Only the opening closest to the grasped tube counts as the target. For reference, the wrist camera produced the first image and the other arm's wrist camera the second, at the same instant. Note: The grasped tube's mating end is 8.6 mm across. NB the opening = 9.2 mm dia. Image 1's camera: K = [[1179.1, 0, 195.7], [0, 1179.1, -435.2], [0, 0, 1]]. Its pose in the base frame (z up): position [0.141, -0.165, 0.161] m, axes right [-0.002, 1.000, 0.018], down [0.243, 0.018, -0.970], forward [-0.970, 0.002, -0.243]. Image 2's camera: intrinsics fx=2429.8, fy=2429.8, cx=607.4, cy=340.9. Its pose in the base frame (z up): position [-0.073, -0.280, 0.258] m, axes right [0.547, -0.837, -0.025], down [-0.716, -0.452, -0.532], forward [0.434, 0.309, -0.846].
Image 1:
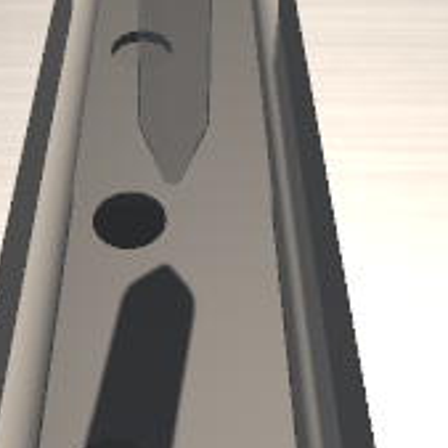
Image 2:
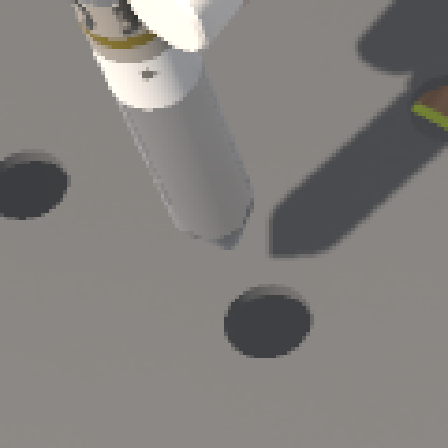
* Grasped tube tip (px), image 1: (172, 178)
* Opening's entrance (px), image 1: (129, 219)
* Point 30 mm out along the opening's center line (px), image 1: (130, 7)
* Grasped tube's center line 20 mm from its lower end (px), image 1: (175, 25)
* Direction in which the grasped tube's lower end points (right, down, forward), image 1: [-0.02, 0.99, 0.15]
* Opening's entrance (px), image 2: (268, 321)
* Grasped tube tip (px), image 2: (228, 241)
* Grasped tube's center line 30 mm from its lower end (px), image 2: (158, 77)
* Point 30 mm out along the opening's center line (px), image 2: (222, 148)
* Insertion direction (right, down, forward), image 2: [0.03, 0.53, 0.85]
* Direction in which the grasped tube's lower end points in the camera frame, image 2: [0.08, 0.46, 0.88]
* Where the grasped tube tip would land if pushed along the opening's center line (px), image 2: (240, 284)
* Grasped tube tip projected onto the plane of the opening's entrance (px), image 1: (171, 233)
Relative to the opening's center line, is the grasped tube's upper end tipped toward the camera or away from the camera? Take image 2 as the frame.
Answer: Toward
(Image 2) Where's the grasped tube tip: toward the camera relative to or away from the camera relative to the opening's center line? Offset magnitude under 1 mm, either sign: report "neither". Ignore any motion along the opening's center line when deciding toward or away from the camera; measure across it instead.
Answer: Away
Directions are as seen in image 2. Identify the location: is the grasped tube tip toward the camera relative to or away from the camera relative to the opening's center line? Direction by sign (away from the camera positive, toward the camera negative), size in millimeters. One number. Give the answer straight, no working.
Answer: 5.4
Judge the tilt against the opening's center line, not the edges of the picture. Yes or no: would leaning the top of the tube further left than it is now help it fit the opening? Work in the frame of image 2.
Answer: no
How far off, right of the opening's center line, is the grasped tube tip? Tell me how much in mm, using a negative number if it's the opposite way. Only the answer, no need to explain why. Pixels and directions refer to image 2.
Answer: -1.7
